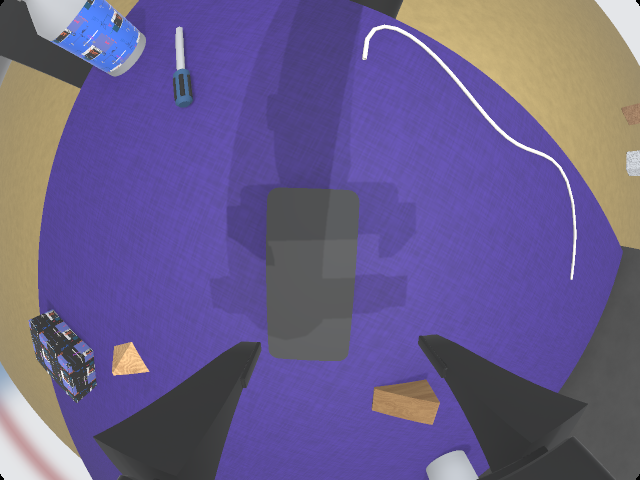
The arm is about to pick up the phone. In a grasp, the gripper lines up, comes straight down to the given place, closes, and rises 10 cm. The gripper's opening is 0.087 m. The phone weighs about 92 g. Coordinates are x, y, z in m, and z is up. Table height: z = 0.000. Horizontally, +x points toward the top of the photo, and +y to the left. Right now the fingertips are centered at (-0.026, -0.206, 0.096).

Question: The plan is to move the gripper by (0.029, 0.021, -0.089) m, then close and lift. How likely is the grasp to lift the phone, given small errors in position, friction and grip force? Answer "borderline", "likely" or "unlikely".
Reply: likely

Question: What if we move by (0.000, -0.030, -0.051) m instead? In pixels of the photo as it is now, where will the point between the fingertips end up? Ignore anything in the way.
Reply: (376, 308)

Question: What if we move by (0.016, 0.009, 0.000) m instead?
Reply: (325, 320)
